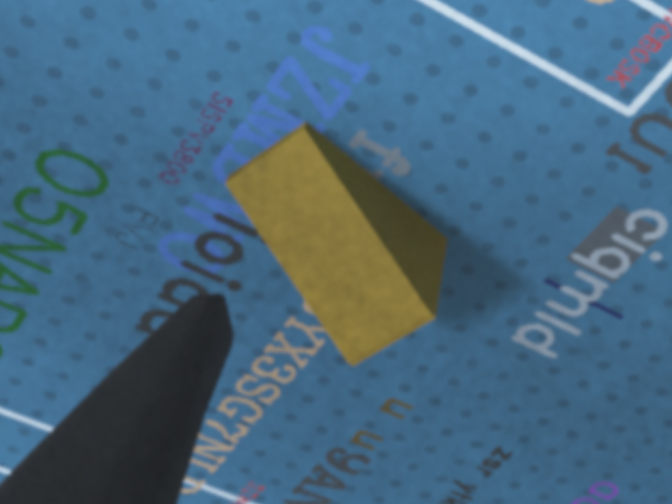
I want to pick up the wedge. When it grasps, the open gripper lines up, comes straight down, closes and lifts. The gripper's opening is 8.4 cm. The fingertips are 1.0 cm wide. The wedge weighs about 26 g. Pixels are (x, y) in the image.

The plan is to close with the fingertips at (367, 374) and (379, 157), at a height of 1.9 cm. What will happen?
It slips out of the fingers as they lift.
